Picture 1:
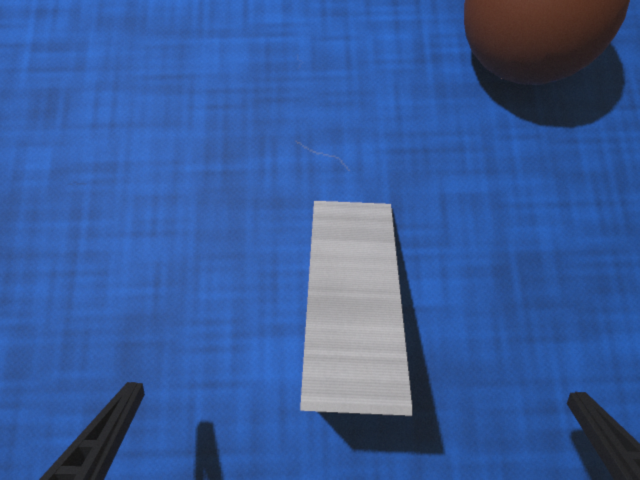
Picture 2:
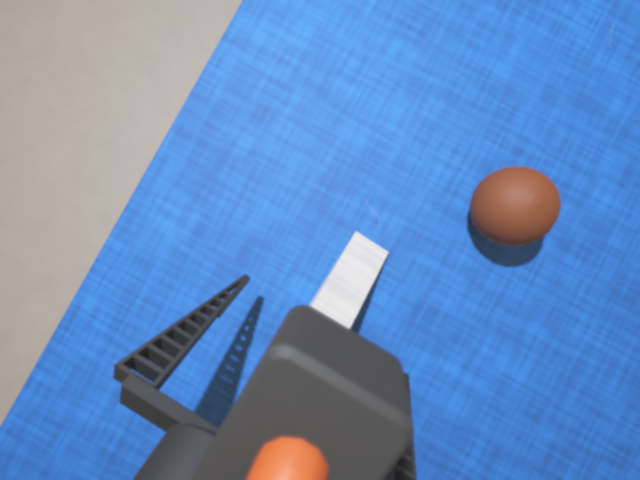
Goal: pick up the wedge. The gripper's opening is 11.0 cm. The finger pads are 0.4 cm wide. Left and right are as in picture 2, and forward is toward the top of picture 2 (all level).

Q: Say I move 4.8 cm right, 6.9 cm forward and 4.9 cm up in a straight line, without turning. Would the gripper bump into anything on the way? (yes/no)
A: no
